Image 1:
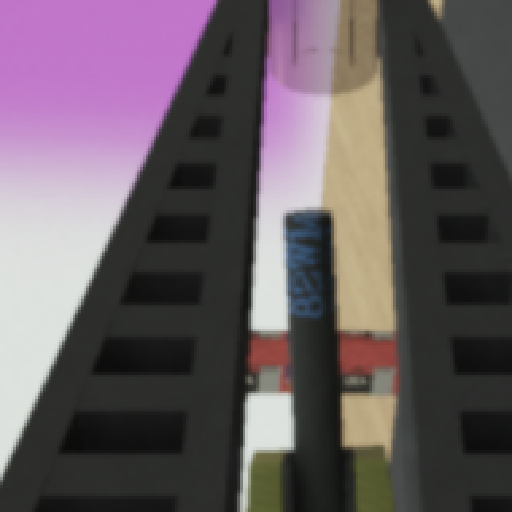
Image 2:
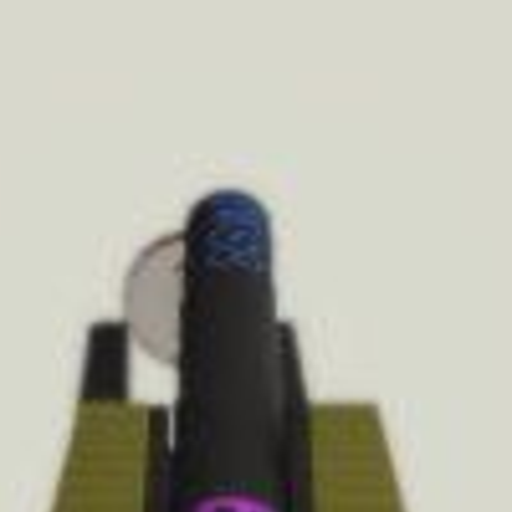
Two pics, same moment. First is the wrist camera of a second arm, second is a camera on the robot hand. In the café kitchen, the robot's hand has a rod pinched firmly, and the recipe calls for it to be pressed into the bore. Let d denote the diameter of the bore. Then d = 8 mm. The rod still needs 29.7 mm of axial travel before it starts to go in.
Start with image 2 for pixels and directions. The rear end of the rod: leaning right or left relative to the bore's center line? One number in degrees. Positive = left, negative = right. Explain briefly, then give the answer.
Tip at x=228, y=229
30 mm back along its center line: x=228, y=402
If it were straight, that would be at x=248, y=205
The difference has a component of 17.2 px left
At about 13.84 px/mm, that's 17.2 / 13.84 = 1.2 mm
Its rear end leans asin(1.2 / 30) = 2° that way, so its tip points right
Answer: 2

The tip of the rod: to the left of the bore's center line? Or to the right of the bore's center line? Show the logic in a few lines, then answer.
Tip at x=228, y=229, bore at x=193, y=299
Gap along the axis ≈ 29.7 mm
Pushed straight in, it lands at x=215, y=245
Its miss has a component of 21.7 px right
Scale that way ≈ 9.38 px/mm
Offset = 21.7 / 9.38 = 2.3 mm
Answer: right

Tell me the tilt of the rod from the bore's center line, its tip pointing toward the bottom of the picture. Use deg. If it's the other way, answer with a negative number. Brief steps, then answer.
Tip at x=228, y=229
30 mm back along its center line: x=228, y=402
If it were straight, that would be at x=248, y=205
The difference has a component of 197.1 px toward the bottom of the picture
At about 13.87 px/mm, that's 197.1 / 13.87 = 14.2 mm
Its rear end leans asin(14.2 / 30) = 28° that way, so its tip points toward the top of the picture
Answer: -28

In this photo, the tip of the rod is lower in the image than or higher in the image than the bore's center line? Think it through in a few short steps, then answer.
Tip at x=228, y=229, bore at x=193, y=299
Gap along the axis ≈ 29.7 mm
Pushed straight in, it lands at x=215, y=245
Its miss has a component of 54.7 px toward the top of the picture
Scale that way ≈ 9.39 px/mm
Offset = 54.7 / 9.39 = 5.8 mm
Answer: higher
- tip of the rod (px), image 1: x=307, y=213
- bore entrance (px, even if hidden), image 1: x=323, y=66
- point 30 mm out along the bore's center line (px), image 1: x=323, y=239
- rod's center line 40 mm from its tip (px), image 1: x=320, y=477
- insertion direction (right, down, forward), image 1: [0.00, -0.90, -0.44]
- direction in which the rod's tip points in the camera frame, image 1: [-0.05, -1.00, 0.03]
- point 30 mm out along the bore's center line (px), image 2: x=202, y=294
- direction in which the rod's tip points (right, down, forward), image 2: [0.00, -0.50, 0.87]
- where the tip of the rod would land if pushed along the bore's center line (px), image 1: x=306, y=45

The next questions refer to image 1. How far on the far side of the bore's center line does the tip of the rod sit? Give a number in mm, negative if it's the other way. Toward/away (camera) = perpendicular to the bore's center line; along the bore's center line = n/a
5.8

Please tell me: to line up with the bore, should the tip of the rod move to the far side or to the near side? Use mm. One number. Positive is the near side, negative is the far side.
5.8
